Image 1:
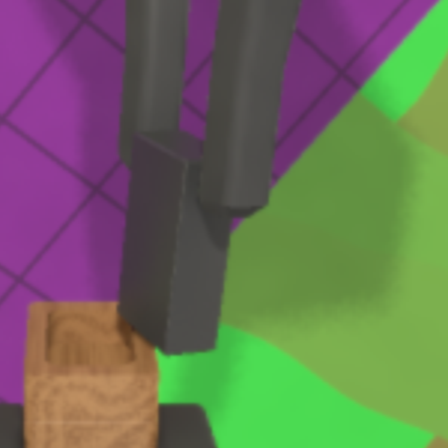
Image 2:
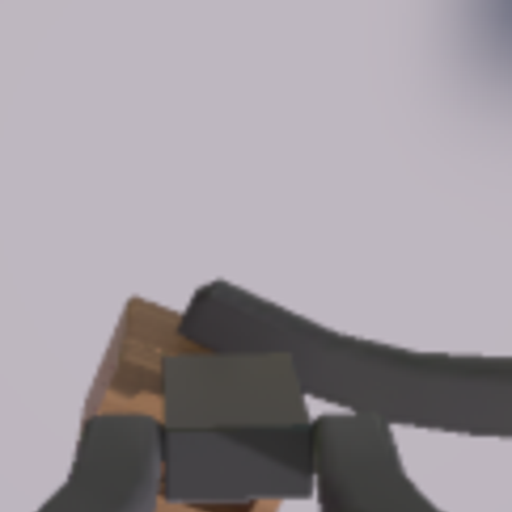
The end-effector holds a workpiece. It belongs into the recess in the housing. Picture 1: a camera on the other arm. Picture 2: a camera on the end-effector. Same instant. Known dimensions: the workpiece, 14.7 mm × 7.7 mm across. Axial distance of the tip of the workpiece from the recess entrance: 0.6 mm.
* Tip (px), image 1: x=164, y=332
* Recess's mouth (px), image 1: x=89, y=335
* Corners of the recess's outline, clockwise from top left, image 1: x=47, y=309, x=128, y=308, x=136, y=365, x=45, y=365
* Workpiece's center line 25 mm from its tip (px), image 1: x=184, y=151
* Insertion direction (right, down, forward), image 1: [0.00, 0.94, 0.33]
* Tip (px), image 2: x=226, y=386
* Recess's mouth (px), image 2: x=190, y=458
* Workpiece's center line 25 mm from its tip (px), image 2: x=238, y=461
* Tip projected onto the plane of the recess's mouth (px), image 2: x=226, y=384
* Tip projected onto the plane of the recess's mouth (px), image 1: x=164, y=336

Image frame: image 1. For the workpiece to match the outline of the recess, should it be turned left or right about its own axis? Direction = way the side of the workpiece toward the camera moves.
Left

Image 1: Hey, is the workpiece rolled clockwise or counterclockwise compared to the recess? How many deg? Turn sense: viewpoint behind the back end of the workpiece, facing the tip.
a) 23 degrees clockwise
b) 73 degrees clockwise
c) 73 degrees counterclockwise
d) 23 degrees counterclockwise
d

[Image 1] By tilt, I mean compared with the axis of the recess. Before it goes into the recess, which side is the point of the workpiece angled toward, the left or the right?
It's angled toward the left.

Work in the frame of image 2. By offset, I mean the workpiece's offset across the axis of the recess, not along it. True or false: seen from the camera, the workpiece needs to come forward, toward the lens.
False
